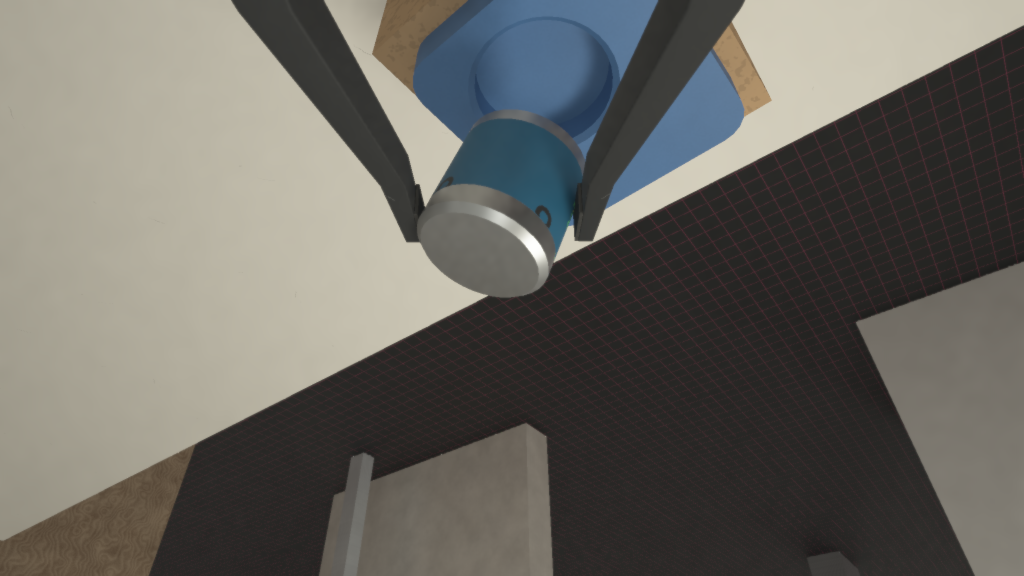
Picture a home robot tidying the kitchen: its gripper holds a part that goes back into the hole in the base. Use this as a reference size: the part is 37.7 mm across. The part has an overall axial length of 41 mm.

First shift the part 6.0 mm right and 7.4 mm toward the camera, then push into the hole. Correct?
Not yet. Swing the part's back end 20 deg right and 5 deg toward the camera, pivoting on its leading end. Then make that move, and push it straight in.
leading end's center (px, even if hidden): [528, 157]
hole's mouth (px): [543, 91]
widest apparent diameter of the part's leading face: 112 px
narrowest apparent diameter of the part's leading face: 79 px
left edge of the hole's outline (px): [475, 96]
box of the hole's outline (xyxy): [474, 23, 613, 148]
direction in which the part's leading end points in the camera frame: [0.34, -0.77, 0.54]
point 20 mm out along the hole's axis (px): [546, 127]
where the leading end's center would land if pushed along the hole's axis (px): [526, 112]
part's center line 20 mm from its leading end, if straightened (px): [529, 201]
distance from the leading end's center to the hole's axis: 9.5 mm
